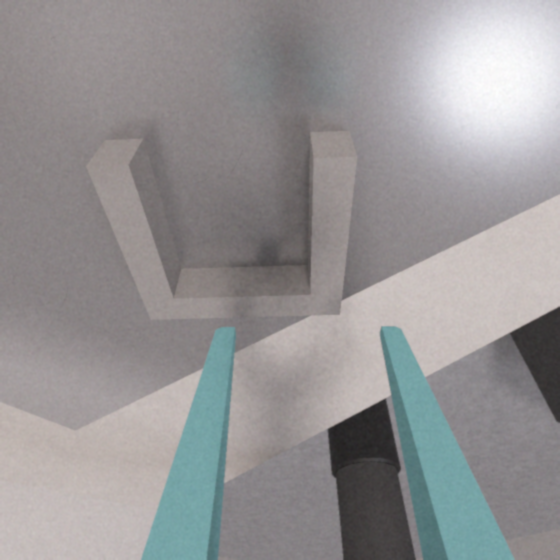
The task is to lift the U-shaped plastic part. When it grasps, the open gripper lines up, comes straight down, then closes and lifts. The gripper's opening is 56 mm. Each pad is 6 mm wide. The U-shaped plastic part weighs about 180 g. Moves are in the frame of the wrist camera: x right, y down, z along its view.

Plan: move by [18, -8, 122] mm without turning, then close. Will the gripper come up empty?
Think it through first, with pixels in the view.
Open fingertips: [281, 297] and [361, 296]
Their height above the table: 17 mm
Way in: a finger hits the U-shaped plastic part at [281, 311].
Answer: Yes.

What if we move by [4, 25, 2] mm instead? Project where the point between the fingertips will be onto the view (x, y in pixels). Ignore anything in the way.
[318, 393]

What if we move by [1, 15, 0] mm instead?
[311, 368]

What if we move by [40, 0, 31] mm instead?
[388, 321]

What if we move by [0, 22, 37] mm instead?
[302, 366]
